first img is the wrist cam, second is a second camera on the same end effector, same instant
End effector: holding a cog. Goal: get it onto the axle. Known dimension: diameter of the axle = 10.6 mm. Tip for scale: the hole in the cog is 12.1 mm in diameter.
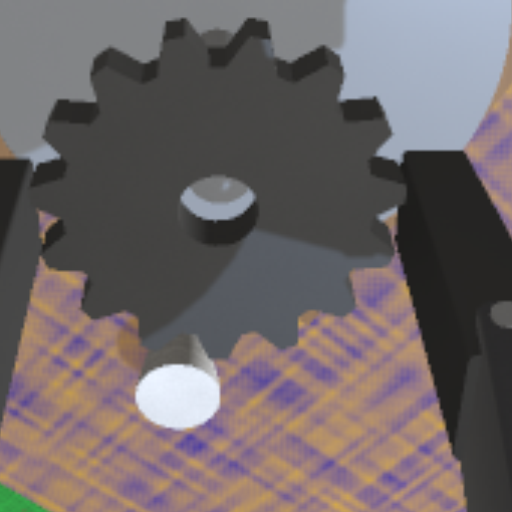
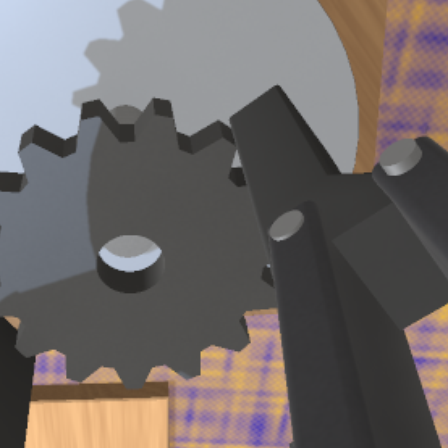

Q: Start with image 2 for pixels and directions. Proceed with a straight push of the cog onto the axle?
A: Yes. It's lined up and straight, so slide it straight on.
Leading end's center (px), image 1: (217, 187)
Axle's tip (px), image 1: (220, 174)
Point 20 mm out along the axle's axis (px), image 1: (221, 243)
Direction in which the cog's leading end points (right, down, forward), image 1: [-0.01, -0.55, 0.83]
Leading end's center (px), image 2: (130, 243)
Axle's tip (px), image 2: (127, 233)
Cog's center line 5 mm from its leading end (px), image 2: (130, 257)
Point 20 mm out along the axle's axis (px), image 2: (129, 292)
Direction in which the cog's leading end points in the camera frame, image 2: [-0.01, -0.55, 0.83]
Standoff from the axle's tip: 4.1 mm
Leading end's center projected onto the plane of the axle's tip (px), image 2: (129, 232)
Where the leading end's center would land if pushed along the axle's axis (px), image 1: (217, 174)
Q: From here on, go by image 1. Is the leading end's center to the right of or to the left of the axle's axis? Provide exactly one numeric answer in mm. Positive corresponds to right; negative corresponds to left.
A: -0.4
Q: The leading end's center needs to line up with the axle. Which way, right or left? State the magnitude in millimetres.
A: 0.4 mm right
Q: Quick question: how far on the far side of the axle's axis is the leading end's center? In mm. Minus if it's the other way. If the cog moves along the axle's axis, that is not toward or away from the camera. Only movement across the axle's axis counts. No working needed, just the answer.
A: -0.1
